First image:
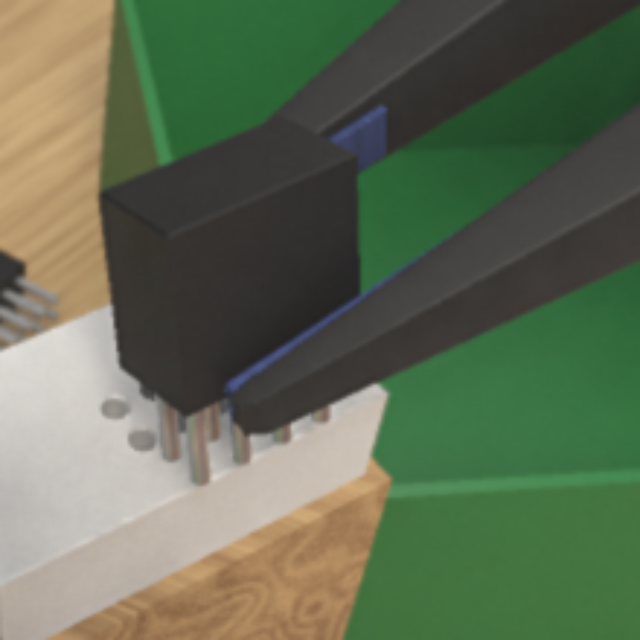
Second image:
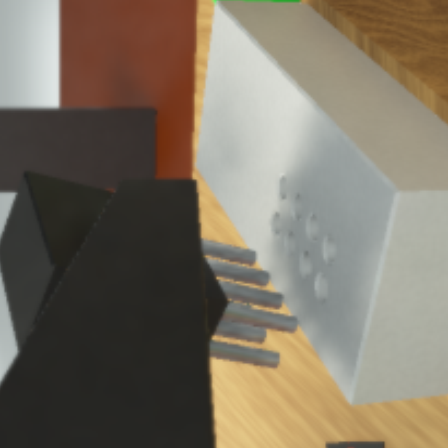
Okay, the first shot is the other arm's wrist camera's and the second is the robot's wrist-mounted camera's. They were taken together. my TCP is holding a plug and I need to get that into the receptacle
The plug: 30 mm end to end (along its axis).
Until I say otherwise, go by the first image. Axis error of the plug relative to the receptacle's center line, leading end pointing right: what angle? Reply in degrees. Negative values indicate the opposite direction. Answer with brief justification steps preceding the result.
Leading end at (247,436)
30 mm back along its center line: (227,174)
If it were straight, that would be at (291,216)
The difference has a component of 70.2 px left
At about 11.17 px/mm, that's 70.2 / 11.17 = 6.3 mm
Its back end leans asin(6.3 / 30) = 12° that way, so its leading end points right
Answer: 12

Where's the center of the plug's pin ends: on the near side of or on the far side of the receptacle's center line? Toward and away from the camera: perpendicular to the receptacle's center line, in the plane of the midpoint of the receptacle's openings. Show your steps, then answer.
The first image: leading end at (247,436), receptacle at (187,395)
The second image: leading end at (264,307), receptacle at (300,236)
Let g be the gap along the axis, d the offset away from the first image's camera, and s the offset to the right in the first image
s ≈ 6.8 mm
In the first image it looks -3.2 mm out along the axis: 0.67 g + 0.74 d - 0.02 s = -3.2
In the second image it looks 4.9 mm out along the axis: 0.92 g - 0.37 d - 0.1 s = 4.9
Solving: g = 3.2 mm, d = -7.1 mm
Answer: near side

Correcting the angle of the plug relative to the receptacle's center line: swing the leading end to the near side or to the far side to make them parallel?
far side
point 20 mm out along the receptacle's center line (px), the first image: (208,258)
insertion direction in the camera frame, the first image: [-0.06, 0.65, 0.76]
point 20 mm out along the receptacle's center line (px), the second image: (134,244)
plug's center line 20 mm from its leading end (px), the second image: (110,275)
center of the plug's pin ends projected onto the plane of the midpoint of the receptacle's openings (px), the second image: (288,305)
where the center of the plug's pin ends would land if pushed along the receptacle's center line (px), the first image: (243,456)

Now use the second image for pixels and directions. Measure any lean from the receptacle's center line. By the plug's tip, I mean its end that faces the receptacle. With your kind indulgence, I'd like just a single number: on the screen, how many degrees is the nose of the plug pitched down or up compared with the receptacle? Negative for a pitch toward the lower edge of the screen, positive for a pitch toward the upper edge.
-14°
